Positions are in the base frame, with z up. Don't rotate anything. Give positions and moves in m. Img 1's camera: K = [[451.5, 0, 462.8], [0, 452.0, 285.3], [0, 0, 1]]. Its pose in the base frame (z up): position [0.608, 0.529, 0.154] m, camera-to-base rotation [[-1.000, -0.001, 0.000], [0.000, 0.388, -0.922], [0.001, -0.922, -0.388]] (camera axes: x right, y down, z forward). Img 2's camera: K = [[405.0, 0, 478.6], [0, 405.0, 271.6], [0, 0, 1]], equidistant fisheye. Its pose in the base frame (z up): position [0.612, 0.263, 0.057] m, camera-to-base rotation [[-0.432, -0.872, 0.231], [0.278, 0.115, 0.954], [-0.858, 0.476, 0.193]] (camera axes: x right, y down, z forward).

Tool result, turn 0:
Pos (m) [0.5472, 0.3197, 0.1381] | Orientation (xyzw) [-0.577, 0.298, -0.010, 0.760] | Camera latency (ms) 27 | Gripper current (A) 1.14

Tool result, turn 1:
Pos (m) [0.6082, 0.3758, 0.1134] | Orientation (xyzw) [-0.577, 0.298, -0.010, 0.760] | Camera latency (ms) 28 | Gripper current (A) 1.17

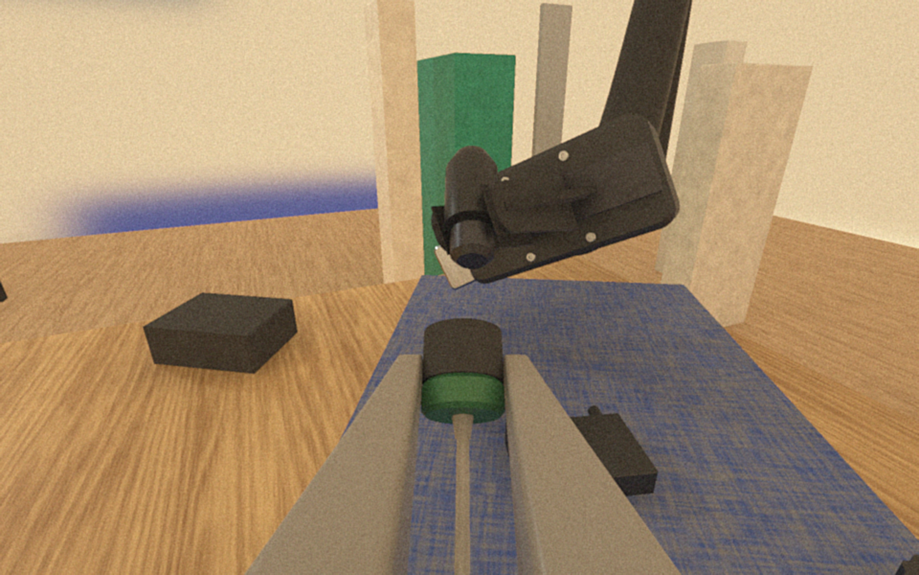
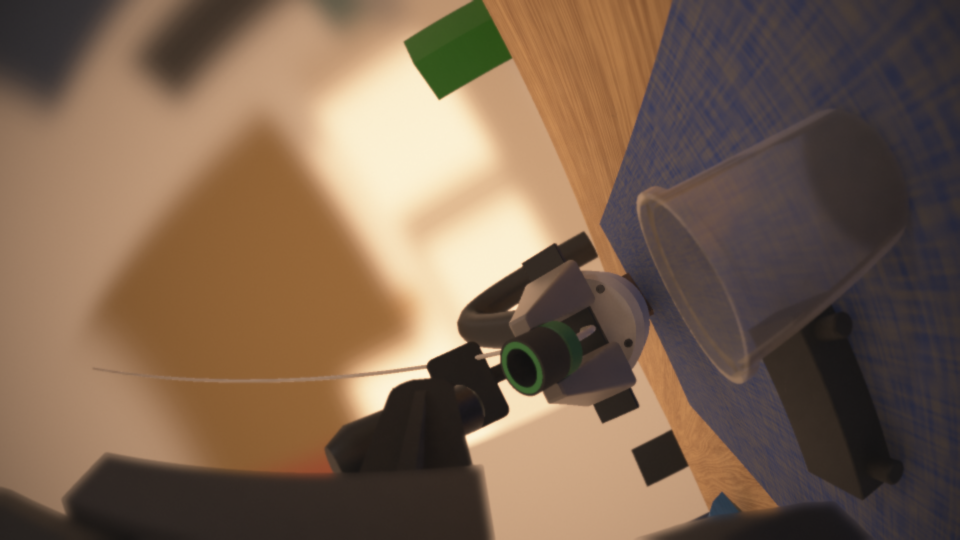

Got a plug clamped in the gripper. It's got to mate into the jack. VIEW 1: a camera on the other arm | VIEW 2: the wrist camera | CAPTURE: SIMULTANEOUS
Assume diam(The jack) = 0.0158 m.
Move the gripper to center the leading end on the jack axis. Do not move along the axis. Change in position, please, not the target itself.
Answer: [0.0031, 0.0044, 0.0055]
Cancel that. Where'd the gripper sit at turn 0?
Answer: [0.5472, 0.3197, 0.1381]
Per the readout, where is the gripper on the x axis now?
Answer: 0.6082
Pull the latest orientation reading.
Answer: [-0.577, 0.298, -0.010, 0.760]
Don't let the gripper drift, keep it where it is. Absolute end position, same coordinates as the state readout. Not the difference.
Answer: [0.6082, 0.3758, 0.1134]
